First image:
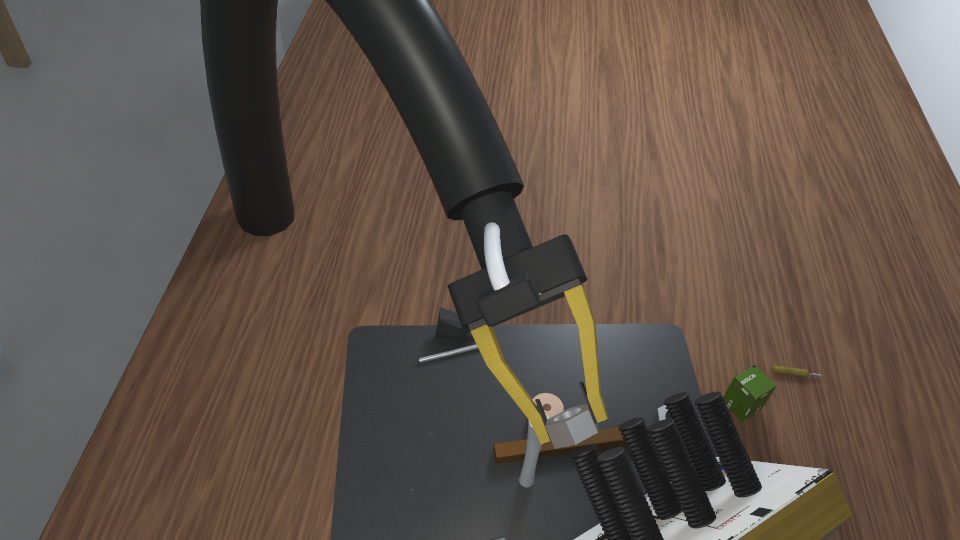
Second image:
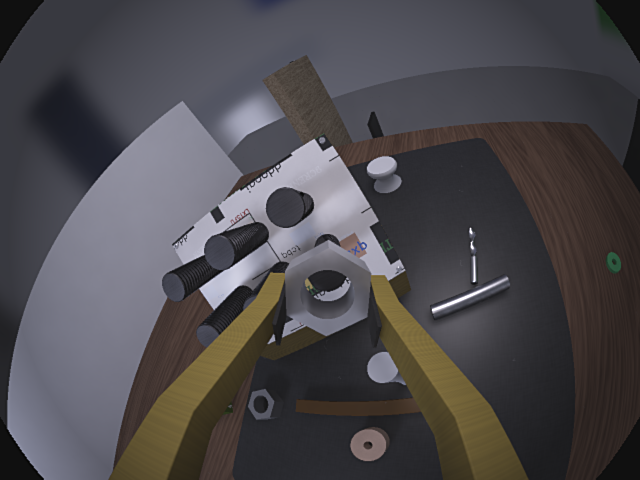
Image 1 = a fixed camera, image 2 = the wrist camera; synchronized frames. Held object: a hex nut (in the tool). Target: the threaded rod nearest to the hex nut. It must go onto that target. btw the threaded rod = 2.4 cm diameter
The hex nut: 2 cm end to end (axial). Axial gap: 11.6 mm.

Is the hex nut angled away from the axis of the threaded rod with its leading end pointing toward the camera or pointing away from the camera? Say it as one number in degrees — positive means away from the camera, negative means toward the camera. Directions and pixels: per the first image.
0

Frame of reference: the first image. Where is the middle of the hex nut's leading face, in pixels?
(577, 437)

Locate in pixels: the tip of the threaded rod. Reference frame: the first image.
(582, 449)

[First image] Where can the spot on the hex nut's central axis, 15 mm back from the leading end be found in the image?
(569, 420)

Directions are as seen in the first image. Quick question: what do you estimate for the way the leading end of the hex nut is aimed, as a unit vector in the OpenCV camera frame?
[0.40, 0.92, -0.02]

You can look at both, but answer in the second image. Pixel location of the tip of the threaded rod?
(327, 274)

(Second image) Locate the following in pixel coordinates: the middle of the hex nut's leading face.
(327, 280)

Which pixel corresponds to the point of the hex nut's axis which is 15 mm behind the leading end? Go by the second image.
(327, 291)

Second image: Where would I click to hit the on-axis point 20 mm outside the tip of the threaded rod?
(327, 286)

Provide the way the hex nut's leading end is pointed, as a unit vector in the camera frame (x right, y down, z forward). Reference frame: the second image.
[0.03, -0.17, 0.98]

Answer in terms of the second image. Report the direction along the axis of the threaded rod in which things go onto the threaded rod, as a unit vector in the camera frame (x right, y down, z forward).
[0.03, -0.17, 0.98]

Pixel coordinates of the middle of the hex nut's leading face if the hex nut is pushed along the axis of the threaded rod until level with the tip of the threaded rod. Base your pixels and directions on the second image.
(327, 273)

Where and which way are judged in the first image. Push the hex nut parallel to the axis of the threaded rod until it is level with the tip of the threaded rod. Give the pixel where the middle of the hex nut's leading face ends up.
(582, 450)
